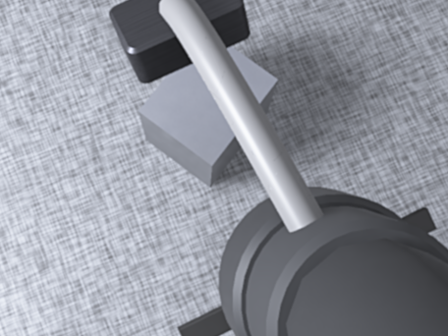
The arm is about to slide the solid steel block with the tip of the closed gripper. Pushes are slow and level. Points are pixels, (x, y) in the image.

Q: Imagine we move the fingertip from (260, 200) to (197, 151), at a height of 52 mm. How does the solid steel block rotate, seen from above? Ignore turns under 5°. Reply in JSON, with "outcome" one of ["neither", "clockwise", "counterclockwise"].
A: {"outcome": "clockwise"}
